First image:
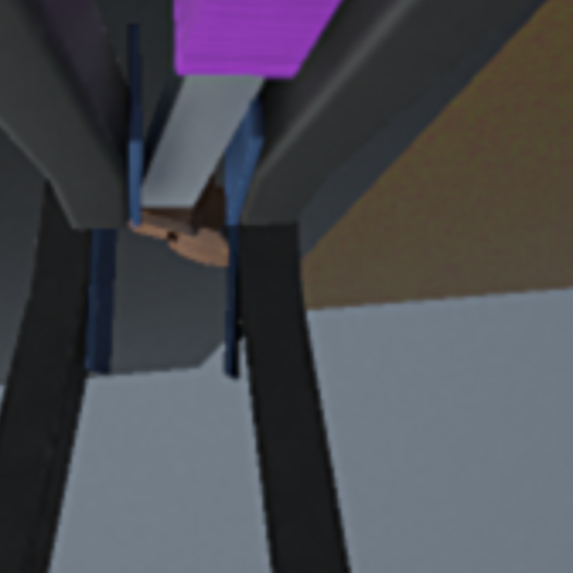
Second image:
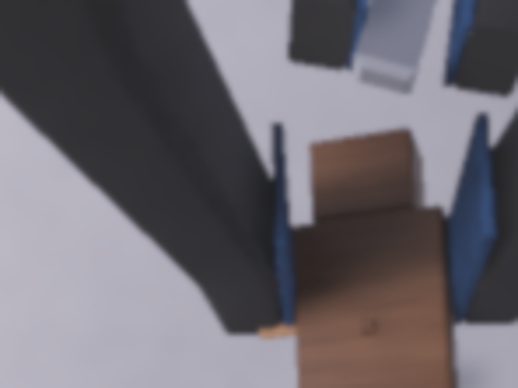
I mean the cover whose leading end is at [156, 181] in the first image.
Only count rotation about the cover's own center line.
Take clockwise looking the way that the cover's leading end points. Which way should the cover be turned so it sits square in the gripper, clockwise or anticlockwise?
Clockwise
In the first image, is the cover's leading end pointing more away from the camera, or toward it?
Toward
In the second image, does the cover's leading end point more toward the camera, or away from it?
Away
